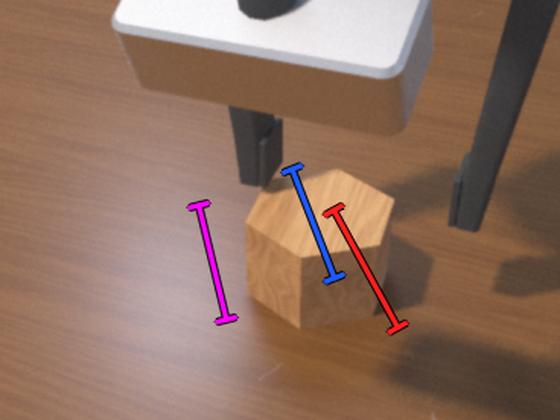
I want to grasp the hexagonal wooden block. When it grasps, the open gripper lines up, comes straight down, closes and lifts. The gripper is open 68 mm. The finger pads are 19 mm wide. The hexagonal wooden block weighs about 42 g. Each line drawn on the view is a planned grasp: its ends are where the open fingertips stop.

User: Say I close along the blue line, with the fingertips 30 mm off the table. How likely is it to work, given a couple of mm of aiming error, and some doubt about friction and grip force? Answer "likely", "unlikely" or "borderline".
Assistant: likely
